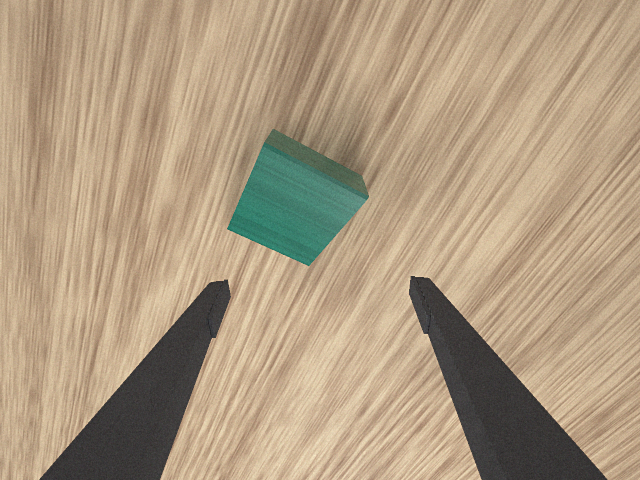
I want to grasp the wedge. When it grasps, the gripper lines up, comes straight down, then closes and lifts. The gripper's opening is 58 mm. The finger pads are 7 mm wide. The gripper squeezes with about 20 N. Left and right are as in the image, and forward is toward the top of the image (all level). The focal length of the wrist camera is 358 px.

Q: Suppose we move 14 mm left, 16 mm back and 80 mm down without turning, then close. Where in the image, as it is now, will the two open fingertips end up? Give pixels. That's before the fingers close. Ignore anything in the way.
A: [239, 226] and [346, 224]

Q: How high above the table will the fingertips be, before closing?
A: 11 mm

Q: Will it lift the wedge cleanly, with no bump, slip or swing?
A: No
